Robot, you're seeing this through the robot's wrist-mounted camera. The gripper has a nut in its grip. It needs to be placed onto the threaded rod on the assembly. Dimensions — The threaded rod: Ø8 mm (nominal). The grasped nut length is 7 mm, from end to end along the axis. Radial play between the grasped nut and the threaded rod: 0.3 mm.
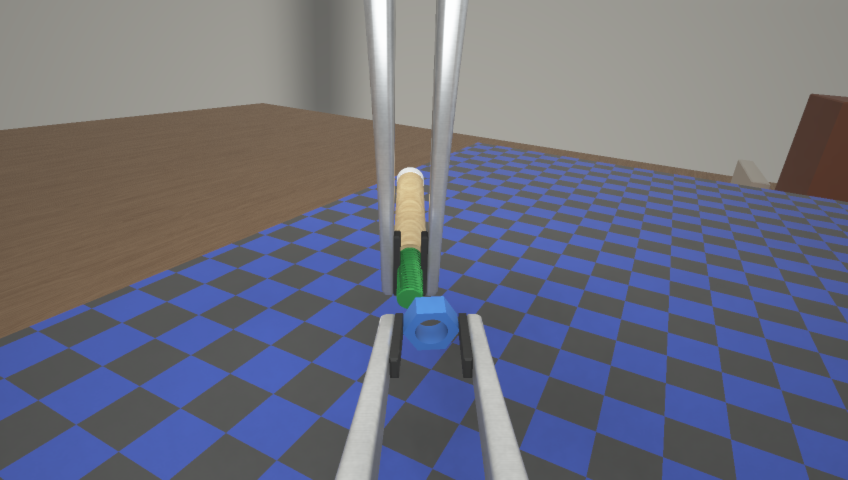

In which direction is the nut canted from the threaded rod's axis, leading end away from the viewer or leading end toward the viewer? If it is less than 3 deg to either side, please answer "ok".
ok
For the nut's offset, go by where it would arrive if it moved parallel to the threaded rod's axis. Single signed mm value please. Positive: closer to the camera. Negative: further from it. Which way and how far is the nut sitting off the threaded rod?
2.4
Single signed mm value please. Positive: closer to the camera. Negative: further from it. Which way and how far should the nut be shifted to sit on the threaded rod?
-2.4
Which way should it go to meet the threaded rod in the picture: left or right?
Left
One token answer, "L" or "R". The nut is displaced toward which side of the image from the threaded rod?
R
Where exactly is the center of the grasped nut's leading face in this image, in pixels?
(429,314)
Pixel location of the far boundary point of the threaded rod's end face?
(410,309)
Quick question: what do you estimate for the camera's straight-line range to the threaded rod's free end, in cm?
13.8 cm
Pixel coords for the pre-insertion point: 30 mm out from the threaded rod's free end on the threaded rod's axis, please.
(409,381)
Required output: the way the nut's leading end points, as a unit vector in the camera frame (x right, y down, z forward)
[-0.06, -0.54, 0.84]
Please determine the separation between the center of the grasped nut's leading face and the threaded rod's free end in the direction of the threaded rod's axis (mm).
9.3
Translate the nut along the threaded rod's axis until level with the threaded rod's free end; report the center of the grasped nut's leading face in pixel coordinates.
(428,292)
